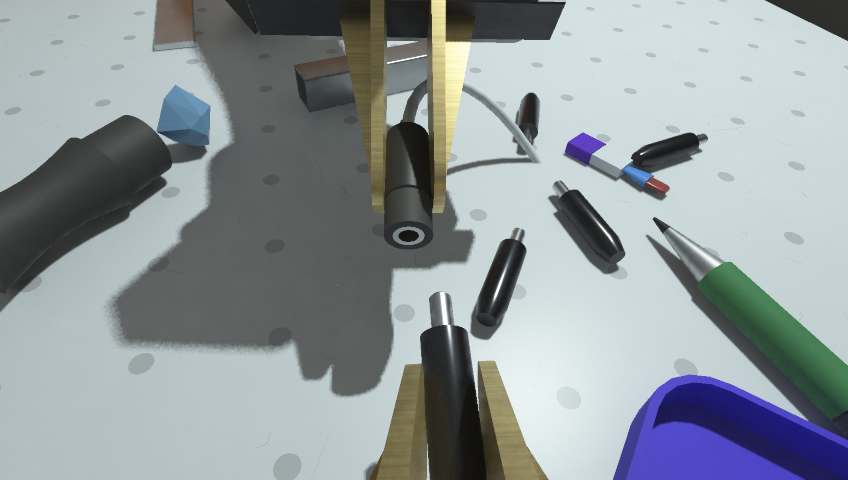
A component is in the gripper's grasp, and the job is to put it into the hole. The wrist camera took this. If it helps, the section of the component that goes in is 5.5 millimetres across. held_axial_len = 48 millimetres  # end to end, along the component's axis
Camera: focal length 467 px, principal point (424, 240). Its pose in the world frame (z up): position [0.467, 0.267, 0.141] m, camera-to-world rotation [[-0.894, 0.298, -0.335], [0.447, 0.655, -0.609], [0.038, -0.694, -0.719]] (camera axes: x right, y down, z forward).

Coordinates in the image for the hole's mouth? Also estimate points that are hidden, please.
(408, 235)

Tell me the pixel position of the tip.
(439, 295)

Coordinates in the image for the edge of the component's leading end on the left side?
(432, 296)

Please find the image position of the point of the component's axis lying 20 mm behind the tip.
(447, 373)

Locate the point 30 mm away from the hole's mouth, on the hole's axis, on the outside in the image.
(409, 335)

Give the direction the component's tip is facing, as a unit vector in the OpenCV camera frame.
[-0.07, -0.79, 0.61]

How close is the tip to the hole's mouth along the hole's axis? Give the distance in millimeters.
22 mm

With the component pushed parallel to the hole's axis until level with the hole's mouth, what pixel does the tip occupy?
(435, 223)

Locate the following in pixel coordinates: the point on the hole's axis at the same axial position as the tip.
(409, 306)

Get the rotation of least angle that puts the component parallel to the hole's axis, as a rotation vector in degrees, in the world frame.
[-3, 1, -2]

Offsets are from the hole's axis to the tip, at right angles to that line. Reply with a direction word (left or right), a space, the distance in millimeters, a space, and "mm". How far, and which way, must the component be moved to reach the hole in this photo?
left 8 mm

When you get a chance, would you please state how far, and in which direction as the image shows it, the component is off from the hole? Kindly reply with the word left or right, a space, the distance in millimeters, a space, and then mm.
right 8 mm

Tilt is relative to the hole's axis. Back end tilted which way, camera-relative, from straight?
Toward the camera.

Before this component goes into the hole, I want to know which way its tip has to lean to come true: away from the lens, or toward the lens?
Toward the lens

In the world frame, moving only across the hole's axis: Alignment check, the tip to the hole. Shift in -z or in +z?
-z

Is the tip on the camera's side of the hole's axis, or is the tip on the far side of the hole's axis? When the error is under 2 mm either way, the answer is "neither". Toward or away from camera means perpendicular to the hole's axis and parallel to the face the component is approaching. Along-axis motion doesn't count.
Camera's side

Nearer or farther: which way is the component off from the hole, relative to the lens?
Nearer

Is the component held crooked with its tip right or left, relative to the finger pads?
Left

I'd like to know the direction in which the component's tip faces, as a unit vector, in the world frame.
[-0.38, -0.92, 0.11]

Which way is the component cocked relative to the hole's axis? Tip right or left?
Left

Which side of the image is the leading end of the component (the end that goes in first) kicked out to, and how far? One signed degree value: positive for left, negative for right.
2°

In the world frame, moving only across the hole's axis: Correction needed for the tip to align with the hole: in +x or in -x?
+x
